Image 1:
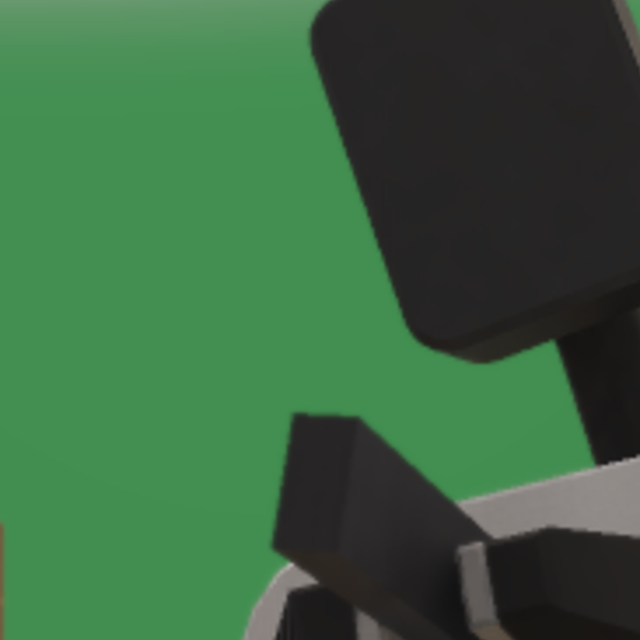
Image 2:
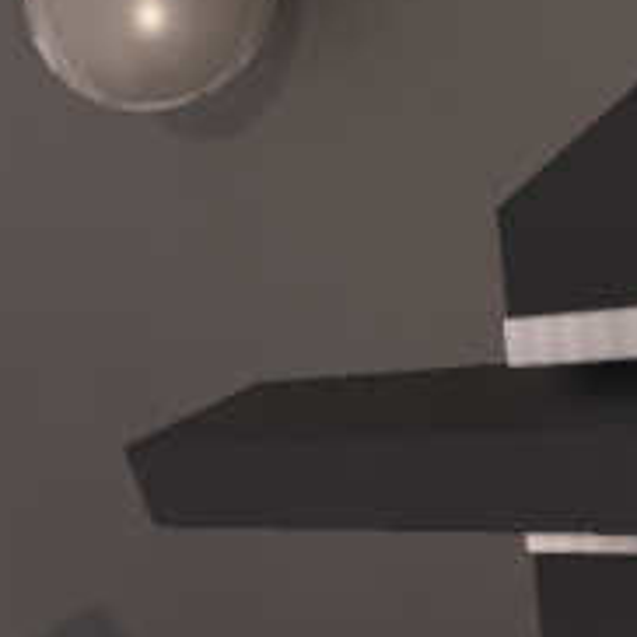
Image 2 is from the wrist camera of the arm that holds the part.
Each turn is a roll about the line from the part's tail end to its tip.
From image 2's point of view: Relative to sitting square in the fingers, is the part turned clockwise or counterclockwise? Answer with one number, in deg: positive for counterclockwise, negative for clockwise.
18
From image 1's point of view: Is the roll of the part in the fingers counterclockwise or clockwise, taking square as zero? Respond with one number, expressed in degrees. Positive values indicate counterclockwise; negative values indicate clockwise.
-18
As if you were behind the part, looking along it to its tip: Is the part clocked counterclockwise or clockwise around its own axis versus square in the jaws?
counterclockwise
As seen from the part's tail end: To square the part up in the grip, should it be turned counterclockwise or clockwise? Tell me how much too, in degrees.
clockwise, 18°
